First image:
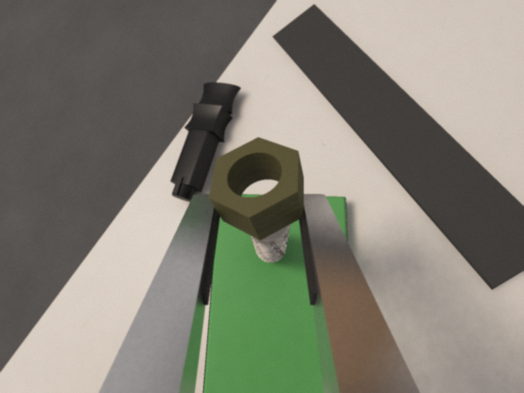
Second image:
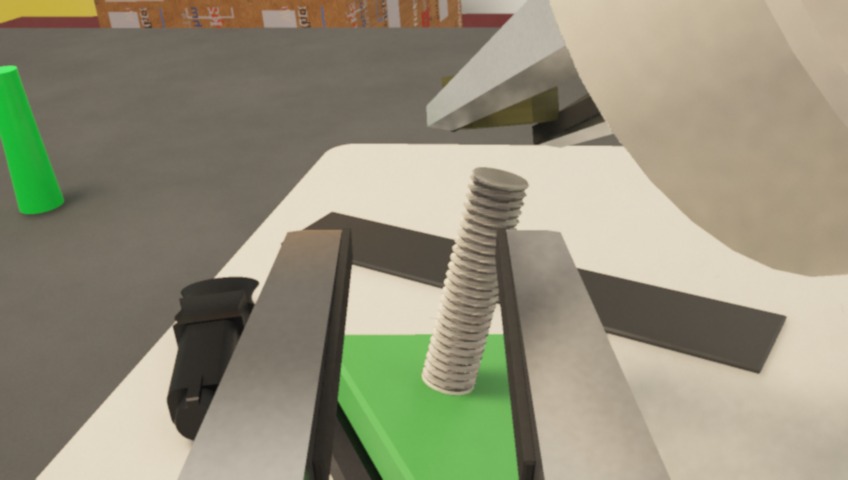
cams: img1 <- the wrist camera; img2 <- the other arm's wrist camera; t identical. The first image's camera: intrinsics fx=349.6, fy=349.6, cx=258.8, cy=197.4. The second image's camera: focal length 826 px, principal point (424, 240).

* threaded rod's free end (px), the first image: (268, 219)
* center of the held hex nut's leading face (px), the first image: (264, 200)
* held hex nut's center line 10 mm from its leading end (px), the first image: (254, 174)
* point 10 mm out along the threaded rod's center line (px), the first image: (268, 208)
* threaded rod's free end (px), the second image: (500, 175)
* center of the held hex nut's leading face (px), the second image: (502, 125)
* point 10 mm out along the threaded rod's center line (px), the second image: (513, 127)
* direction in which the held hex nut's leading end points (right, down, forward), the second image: [0.09, 0.98, 0.16]
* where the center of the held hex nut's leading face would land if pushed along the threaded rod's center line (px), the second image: (490, 171)
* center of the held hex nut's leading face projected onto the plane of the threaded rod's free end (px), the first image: (265, 210)
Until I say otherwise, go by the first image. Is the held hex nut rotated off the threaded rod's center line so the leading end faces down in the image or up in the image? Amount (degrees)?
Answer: down, 17°
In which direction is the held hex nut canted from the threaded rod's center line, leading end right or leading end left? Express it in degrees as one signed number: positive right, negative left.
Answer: +11
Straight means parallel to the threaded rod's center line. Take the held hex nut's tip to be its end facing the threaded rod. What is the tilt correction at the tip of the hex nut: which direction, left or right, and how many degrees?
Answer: Left, 11°
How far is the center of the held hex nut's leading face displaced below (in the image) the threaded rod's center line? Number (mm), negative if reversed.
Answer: -2.3
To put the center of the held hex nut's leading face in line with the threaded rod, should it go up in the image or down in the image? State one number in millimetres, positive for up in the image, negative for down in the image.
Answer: -2.3
